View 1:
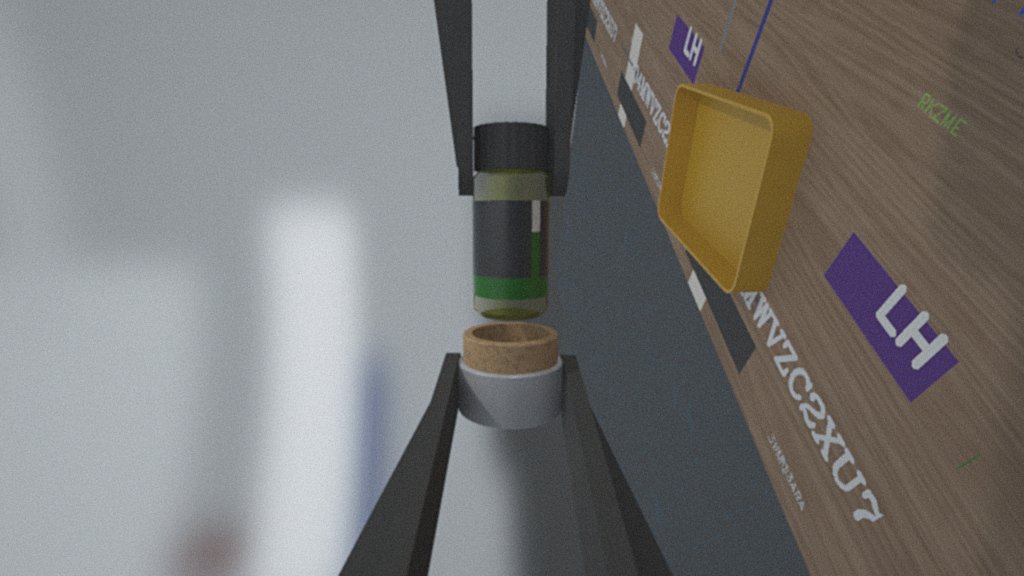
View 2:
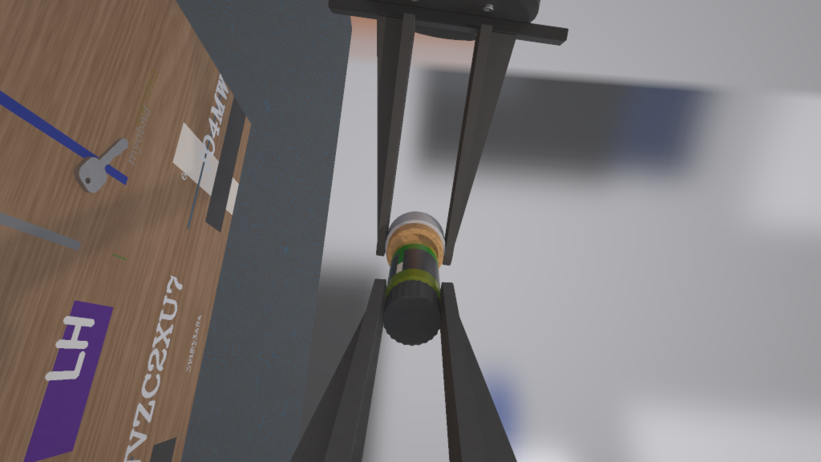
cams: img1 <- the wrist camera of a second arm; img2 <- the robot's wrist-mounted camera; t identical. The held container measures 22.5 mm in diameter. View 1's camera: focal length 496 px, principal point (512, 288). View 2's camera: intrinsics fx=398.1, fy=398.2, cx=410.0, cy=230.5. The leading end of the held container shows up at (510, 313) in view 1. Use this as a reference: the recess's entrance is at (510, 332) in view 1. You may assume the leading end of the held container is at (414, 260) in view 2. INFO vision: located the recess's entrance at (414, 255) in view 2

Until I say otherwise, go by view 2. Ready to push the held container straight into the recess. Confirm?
Yes. It's lined up and straight, so slide it straight in.

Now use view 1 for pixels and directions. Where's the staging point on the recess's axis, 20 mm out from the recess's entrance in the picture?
(510, 266)

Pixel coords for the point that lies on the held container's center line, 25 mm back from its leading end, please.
(510, 230)

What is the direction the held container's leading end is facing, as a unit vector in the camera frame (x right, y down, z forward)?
[0.00, 0.99, 0.16]

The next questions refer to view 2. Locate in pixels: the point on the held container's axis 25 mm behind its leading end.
(413, 283)

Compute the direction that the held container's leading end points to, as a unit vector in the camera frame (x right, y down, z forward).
[0.03, -0.34, 0.94]

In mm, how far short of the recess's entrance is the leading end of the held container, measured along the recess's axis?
6 mm

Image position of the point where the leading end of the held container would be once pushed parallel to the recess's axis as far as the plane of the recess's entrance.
(414, 255)

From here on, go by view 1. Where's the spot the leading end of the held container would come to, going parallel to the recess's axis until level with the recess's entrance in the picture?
(510, 332)
